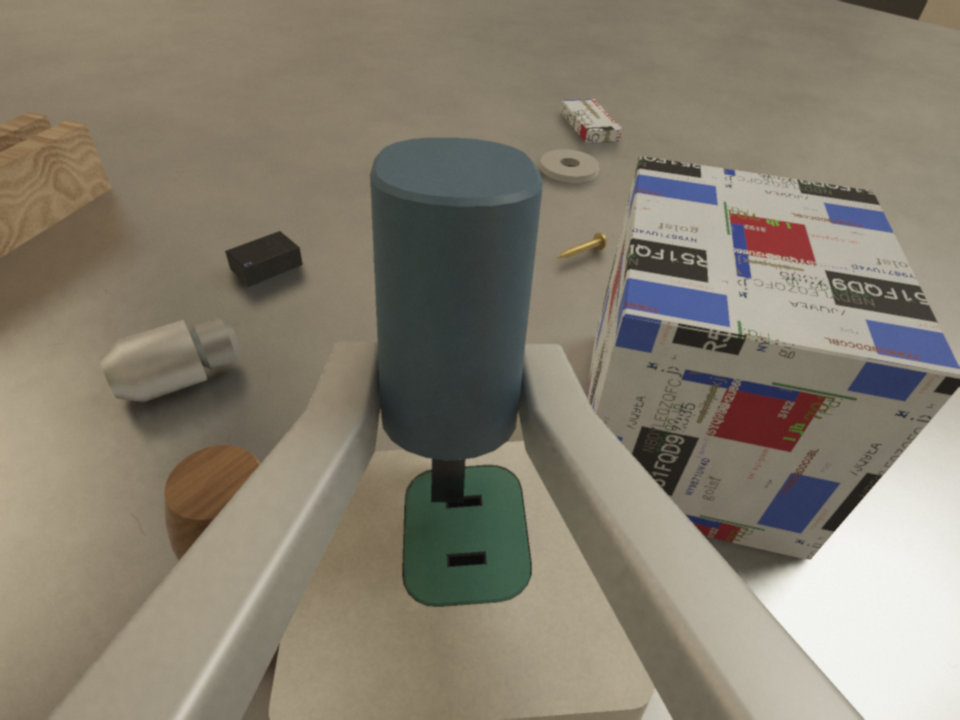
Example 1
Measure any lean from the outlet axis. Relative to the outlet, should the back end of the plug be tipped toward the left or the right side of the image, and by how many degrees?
Toward the left side, 7 degrees
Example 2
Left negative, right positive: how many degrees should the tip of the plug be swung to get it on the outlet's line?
7°
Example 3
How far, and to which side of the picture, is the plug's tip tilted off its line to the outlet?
7° to the left
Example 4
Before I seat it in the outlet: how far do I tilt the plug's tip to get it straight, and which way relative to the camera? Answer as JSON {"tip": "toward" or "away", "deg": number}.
{"tip": "away", "deg": 10}
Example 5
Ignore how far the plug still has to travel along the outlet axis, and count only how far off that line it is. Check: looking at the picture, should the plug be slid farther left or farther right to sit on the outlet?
Farther right
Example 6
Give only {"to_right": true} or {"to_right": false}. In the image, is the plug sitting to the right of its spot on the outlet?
{"to_right": false}
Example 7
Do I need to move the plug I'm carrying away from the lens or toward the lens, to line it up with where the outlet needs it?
I need to move it toward the lens.
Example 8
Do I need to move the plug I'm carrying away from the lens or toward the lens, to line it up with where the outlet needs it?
I need to move it toward the lens.
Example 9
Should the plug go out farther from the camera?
No
